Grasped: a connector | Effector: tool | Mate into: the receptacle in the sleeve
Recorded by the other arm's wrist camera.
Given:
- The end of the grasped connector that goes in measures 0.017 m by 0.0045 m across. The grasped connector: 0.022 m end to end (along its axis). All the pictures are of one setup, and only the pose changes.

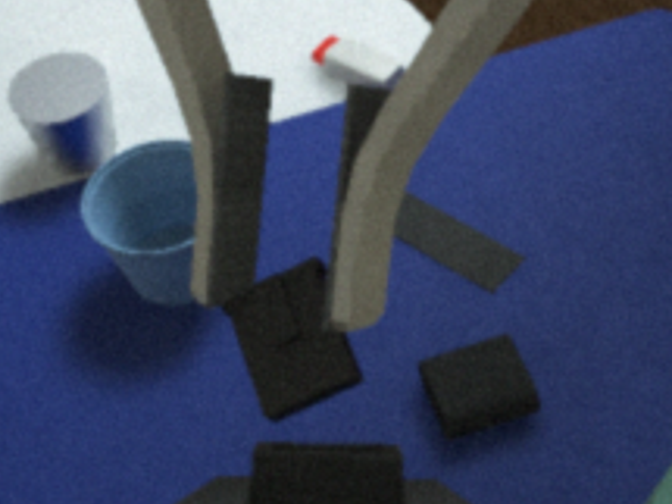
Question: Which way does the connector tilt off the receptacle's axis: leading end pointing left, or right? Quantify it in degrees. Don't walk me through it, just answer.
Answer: 20 degrees right
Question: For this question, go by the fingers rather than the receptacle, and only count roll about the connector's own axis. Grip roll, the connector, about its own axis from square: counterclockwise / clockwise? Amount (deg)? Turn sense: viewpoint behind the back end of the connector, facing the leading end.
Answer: 1 degree counterclockwise
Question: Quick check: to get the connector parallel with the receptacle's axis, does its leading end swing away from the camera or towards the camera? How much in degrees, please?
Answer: 27 degrees away
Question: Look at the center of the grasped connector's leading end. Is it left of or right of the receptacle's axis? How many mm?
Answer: 2 mm left

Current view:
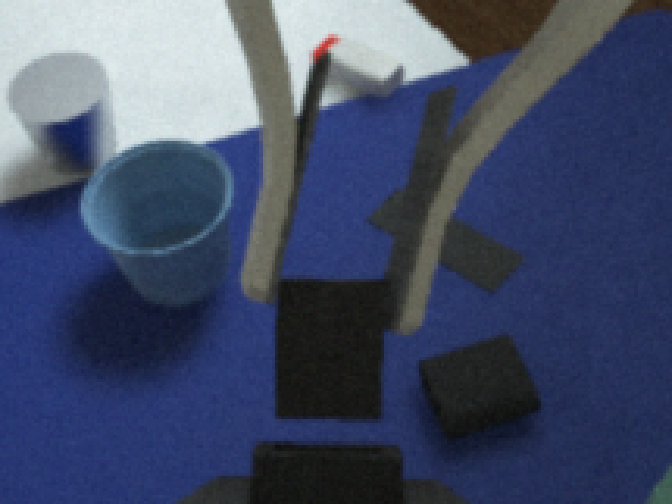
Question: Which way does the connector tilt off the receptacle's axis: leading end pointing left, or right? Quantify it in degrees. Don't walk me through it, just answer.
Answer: 0 degrees
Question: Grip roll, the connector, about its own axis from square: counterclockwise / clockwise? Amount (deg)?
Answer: 9 degrees clockwise
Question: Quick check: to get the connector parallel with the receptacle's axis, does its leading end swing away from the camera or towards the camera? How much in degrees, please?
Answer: 0 degrees
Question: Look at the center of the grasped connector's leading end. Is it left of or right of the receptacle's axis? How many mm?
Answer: 0 mm

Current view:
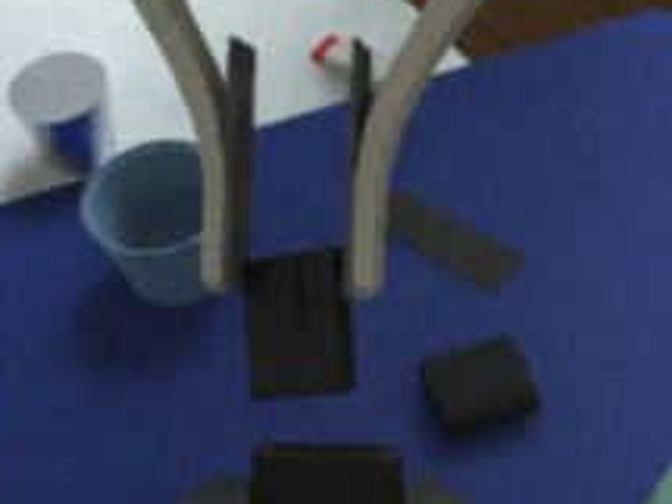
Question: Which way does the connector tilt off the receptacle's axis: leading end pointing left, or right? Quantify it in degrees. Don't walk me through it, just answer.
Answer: 5 degrees right
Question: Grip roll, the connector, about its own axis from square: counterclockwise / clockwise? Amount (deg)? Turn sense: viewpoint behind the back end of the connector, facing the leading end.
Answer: 22 degrees clockwise
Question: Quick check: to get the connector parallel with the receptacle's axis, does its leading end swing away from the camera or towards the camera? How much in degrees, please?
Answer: 10 degrees away
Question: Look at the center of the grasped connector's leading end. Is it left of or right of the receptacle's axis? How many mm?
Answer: 4 mm left

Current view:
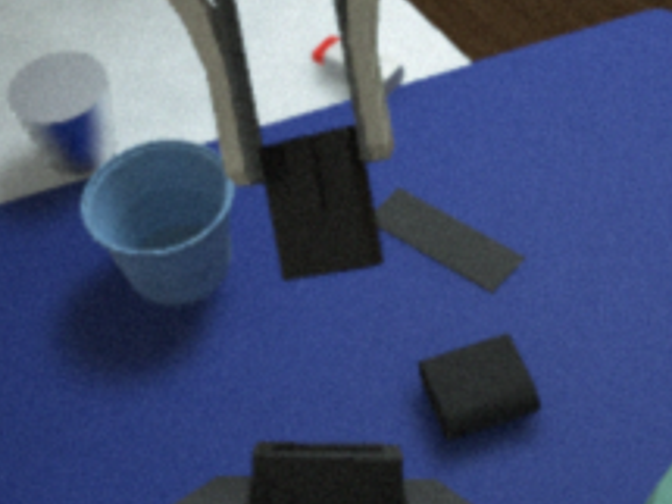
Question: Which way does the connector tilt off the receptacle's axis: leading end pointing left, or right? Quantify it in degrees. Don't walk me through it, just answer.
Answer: 12 degrees right
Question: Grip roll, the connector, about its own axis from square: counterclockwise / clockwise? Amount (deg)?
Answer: 25 degrees clockwise
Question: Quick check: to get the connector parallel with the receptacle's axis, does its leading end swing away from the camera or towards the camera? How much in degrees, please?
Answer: 1 degree towards
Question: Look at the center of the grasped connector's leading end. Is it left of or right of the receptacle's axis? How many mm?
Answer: 0 mm

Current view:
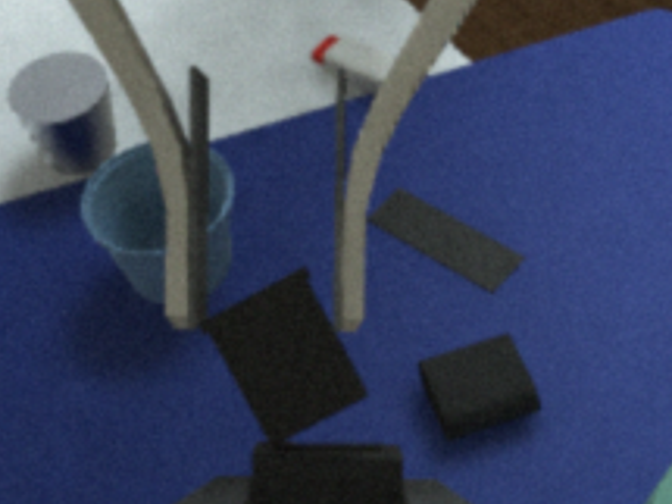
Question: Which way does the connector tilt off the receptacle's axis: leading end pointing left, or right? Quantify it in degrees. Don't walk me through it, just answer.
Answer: 29 degrees right
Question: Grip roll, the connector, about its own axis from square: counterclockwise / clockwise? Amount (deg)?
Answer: 0 degrees
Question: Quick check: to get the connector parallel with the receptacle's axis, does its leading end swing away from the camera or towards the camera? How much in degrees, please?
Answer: 0 degrees
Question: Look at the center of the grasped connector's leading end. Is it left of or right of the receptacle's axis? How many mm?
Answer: 1 mm left

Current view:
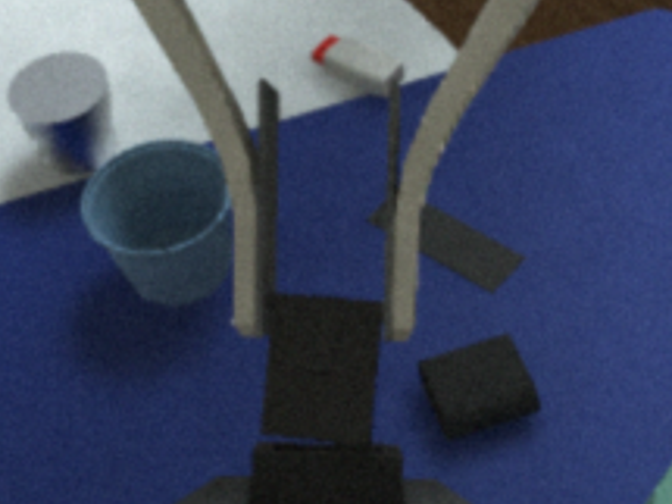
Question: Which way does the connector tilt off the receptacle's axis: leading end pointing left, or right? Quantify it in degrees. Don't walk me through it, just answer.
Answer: 4 degrees left
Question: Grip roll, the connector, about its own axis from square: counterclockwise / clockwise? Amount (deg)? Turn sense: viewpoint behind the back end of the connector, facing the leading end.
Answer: 0 degrees
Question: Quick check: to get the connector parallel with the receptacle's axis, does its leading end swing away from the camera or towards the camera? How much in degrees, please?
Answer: 10 degrees away
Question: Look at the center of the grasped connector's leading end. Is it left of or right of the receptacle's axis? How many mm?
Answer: 2 mm left

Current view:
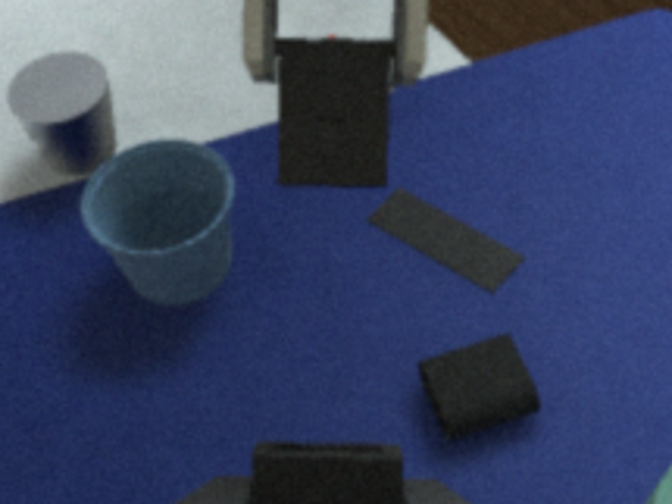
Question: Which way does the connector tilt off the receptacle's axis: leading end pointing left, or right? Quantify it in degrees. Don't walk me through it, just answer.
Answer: 0 degrees
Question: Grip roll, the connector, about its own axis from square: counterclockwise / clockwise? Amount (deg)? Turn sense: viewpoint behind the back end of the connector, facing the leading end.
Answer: 0 degrees
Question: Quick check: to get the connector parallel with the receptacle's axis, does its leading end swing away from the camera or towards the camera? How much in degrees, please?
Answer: 0 degrees
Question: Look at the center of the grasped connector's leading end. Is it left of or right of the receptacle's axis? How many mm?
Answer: 0 mm

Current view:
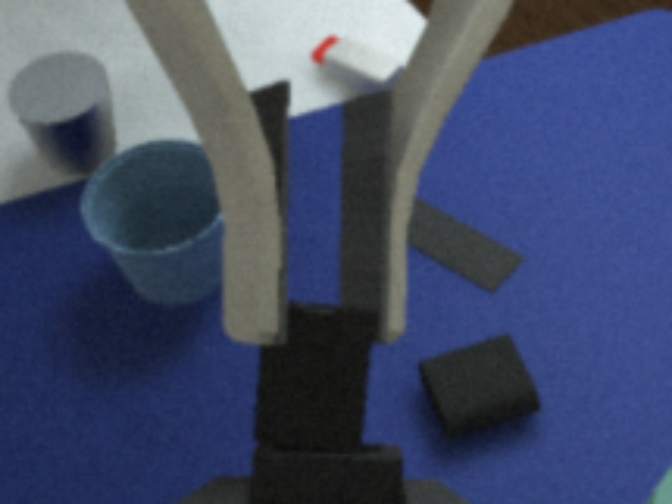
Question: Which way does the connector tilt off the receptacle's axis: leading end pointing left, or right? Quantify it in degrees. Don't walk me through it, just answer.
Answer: 4 degrees left
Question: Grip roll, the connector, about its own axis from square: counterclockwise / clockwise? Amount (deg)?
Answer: 31 degrees clockwise
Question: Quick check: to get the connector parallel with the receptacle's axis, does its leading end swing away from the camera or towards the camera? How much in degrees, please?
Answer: 6 degrees towards
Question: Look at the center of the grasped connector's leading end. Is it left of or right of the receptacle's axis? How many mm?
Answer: 3 mm left
